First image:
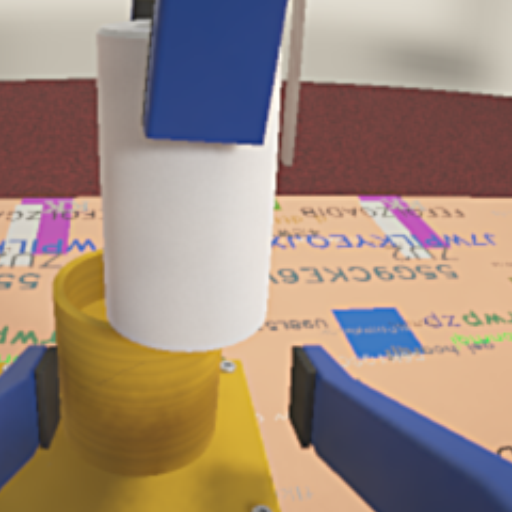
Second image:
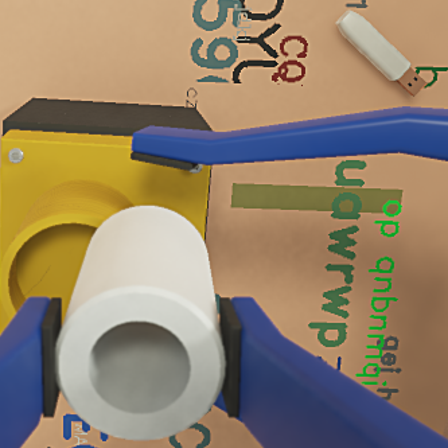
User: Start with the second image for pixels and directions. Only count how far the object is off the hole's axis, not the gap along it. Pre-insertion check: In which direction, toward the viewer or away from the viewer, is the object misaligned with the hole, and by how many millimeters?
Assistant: Toward the viewer, 10 mm
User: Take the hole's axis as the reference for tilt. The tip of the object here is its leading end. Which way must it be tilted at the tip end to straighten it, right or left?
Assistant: left
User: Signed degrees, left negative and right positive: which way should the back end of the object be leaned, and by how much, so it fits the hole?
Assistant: +3°
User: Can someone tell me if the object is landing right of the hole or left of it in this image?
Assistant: It's landing right of it.
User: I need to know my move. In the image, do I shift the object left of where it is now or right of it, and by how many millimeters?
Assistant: Left of it, 20 mm
